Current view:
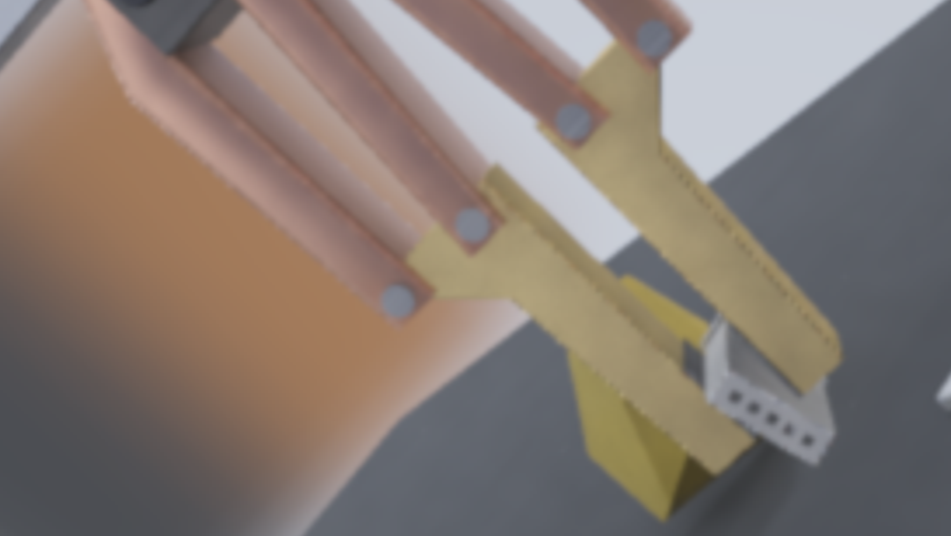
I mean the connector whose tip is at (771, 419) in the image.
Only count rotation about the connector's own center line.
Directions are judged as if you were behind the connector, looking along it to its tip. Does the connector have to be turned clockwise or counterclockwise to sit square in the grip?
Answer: Counterclockwise
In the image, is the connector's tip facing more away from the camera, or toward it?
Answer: Toward
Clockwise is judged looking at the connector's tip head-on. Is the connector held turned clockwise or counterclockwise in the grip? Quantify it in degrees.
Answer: Counterclockwise, 13°
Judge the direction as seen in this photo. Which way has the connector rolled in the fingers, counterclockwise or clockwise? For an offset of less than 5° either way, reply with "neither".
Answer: Counterclockwise
